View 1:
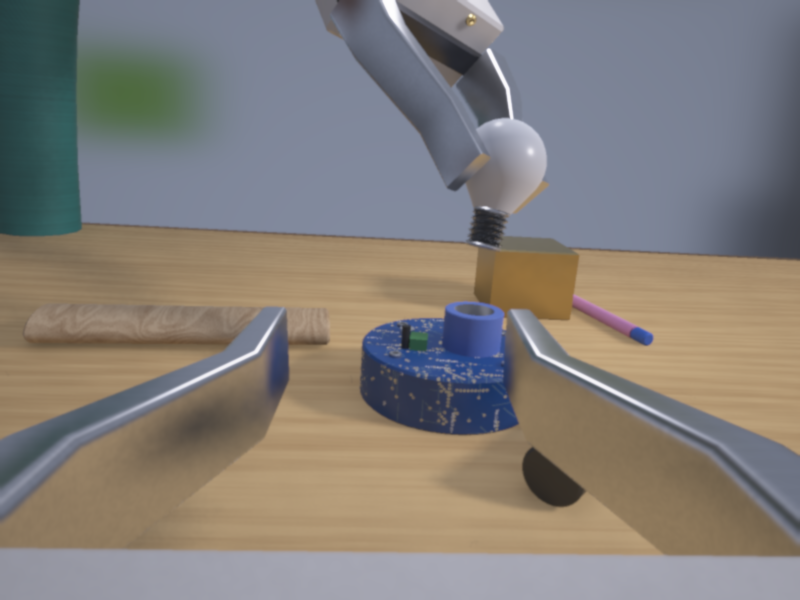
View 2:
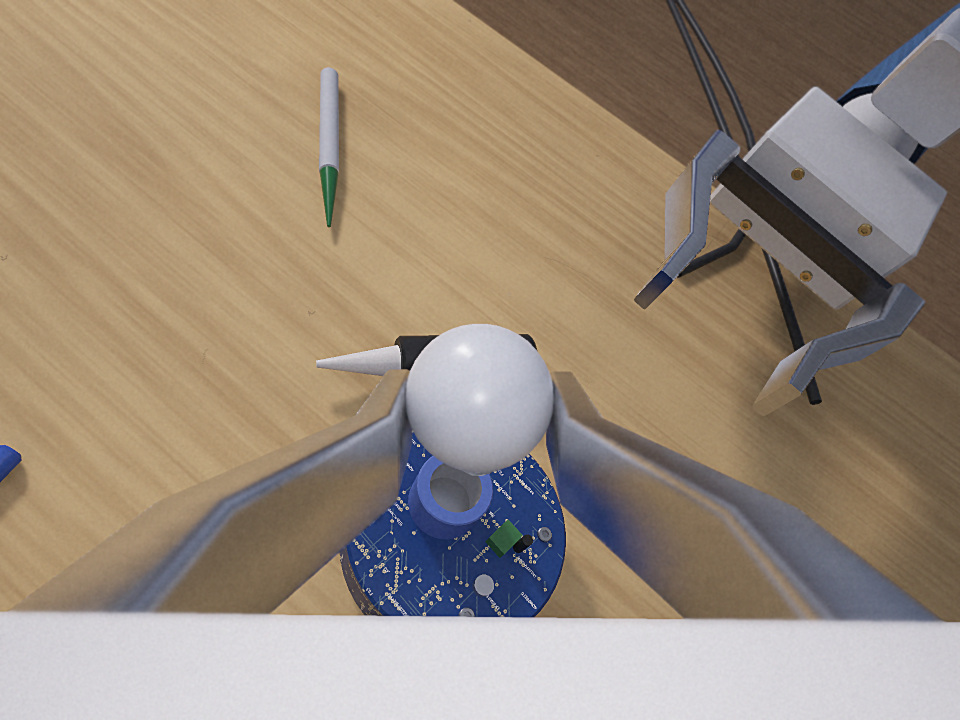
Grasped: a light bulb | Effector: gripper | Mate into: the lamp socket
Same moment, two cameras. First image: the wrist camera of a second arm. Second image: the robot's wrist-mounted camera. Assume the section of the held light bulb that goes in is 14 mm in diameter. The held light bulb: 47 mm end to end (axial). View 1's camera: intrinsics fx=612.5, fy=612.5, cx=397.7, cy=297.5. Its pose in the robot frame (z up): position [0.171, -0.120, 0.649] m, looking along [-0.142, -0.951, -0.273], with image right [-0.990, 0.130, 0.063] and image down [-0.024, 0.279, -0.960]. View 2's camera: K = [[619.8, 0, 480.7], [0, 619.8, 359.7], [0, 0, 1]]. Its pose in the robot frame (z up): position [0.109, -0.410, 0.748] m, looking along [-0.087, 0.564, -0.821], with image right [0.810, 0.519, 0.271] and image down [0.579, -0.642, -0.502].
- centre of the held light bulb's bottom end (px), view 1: (482, 247)
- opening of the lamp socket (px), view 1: (474, 309)
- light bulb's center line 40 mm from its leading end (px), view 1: (508, 140)
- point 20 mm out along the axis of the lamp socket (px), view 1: (479, 258)
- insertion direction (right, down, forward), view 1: [-0.06, 0.96, 0.27]
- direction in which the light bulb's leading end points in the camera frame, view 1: [-0.23, 0.97, 0.06]
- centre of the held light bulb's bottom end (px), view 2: (479, 450)
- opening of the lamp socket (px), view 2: (456, 486)
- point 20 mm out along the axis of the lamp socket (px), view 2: (474, 460)
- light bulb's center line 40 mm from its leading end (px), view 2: (479, 380)
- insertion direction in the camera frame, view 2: [-0.27, 0.50, 0.82]
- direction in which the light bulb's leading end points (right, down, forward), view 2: [-0.01, 0.48, 0.88]
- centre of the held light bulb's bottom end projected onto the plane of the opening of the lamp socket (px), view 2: (456, 482)
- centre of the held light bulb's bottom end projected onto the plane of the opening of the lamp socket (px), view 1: (476, 310)
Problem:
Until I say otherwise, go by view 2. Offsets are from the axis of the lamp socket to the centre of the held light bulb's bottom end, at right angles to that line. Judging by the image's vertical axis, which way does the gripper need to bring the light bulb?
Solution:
Down
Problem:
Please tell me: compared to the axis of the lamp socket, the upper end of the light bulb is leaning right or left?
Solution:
left
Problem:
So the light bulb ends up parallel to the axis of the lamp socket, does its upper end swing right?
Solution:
yes
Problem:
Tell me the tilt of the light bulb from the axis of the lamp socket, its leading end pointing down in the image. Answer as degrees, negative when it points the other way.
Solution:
-3
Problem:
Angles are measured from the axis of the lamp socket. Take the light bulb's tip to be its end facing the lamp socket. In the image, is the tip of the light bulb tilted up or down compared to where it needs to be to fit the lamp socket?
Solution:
up
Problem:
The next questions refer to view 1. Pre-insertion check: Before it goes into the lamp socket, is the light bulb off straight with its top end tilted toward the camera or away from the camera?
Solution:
Its top end is tilted 14° away from the camera.
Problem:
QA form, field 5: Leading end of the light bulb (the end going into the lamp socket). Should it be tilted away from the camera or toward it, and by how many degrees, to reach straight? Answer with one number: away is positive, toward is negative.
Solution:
14°
